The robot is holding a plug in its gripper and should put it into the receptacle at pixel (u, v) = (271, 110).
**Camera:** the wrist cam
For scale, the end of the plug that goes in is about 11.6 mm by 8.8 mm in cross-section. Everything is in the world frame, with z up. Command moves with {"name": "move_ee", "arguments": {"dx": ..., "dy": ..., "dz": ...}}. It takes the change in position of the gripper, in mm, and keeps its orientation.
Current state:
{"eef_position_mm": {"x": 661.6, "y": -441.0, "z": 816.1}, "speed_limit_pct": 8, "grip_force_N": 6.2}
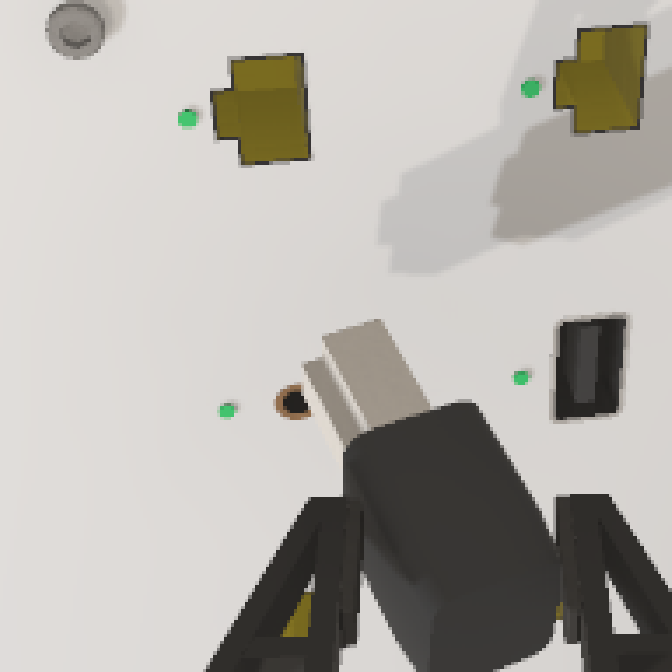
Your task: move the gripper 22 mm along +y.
{"name": "move_ee", "arguments": {"dx": 0.0, "dy": 22.0, "dz": 0.0}}
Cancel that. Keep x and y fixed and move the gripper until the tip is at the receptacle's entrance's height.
{"name": "move_ee", "arguments": {"dx": 0.0, "dy": 0.0, "dz": -12.4}}
